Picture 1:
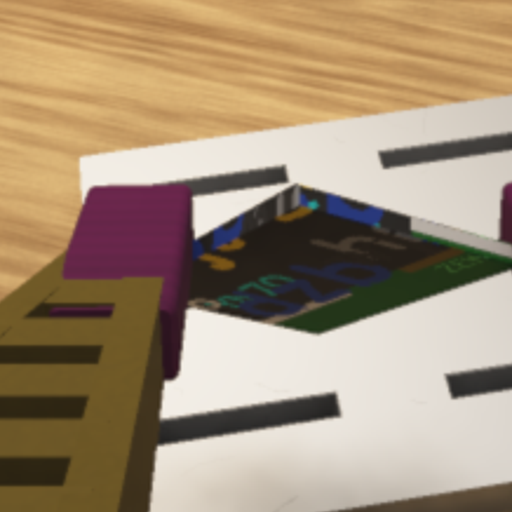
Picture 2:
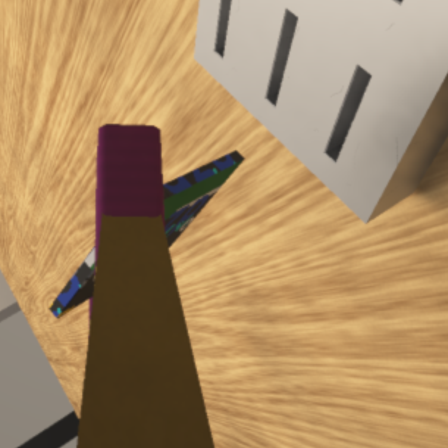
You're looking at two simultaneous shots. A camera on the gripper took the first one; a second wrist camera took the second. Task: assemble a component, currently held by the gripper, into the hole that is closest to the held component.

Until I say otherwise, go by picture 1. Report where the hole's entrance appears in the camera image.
x=247, y=418
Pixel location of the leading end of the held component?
x=226, y=306
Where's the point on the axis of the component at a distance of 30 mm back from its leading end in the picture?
x=399, y=233
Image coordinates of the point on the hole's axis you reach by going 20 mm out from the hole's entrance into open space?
x=243, y=359
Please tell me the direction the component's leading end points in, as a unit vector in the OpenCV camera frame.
[-0.49, 0.43, 0.76]
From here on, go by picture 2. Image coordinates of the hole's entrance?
x=345, y=118
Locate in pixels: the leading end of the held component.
x=201, y=201
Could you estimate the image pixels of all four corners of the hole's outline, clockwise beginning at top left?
x=357, y=65, x=370, y=75, x=334, y=163, x=324, y=153
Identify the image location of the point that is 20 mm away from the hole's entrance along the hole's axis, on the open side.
x=264, y=163
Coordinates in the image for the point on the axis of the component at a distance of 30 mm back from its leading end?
x=98, y=259
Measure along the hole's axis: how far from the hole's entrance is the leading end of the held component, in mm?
33.7 mm
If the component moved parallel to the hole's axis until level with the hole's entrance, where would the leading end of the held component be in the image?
x=341, y=121
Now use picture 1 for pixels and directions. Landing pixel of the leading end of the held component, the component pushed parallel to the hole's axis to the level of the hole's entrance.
x=235, y=416
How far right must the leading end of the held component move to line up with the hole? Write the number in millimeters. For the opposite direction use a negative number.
1.6
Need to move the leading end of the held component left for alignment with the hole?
No
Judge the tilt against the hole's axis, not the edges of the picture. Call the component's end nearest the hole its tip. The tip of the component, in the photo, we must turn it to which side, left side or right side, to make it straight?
right
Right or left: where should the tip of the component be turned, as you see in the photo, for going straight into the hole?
right
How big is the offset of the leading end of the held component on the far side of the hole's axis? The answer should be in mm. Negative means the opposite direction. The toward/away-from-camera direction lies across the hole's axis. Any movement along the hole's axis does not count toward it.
0.4
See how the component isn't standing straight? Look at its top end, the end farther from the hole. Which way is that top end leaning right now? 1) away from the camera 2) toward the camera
2
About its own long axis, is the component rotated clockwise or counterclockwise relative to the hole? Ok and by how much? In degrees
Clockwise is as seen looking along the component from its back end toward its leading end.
Clockwise, 9°
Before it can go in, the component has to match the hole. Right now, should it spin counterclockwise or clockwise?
counterclockwise
